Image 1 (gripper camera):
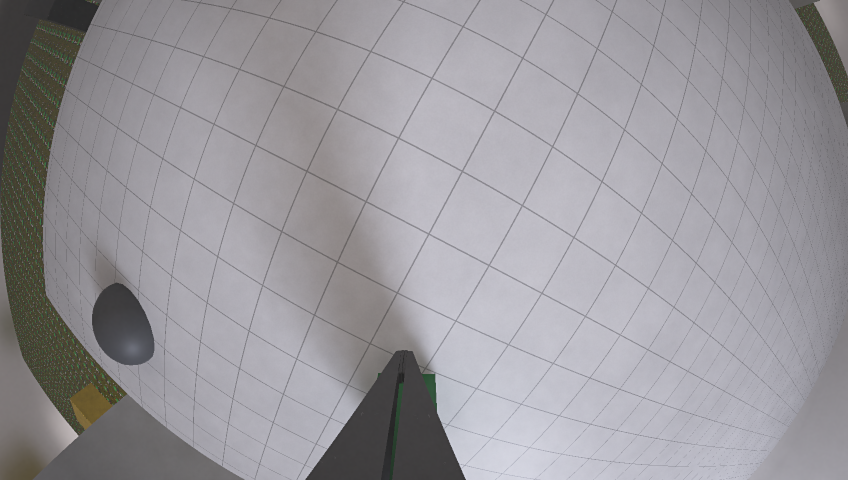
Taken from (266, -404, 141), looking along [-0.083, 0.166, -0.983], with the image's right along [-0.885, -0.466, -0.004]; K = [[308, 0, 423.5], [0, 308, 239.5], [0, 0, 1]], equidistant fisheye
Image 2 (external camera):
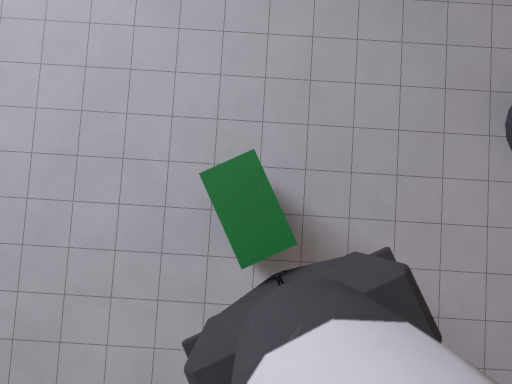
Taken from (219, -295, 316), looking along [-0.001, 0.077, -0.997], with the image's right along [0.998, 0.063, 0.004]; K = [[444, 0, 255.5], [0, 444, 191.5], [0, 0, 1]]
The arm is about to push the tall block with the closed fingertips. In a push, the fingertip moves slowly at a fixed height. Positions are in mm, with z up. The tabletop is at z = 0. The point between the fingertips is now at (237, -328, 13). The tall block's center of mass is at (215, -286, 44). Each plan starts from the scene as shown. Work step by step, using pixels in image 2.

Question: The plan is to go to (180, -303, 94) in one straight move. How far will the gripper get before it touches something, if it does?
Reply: Path of the gripper's tip: (278, 277) to (174, 238)
Height above the table: 13 mm to 94 mm
After 30 mm, a finger hits the tall block at (246, 267).
Answer: About 30 mm

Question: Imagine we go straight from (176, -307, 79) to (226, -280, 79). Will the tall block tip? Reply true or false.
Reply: Center of mass: (249, 211)
Path: (172, 243) to (269, 199)
The push is 79 mm up, and the edge of the base is 16 mm past the center of mass.
Tipping takes table friction over about 0.2, and most tables have more.
Answer: true

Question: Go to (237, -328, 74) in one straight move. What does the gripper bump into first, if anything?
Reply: Path of the gripper's tip: (278, 277) to (284, 290)
Height above the table: 13 mm to 74 mm
Nothing is in the way.
Answer: Nothing
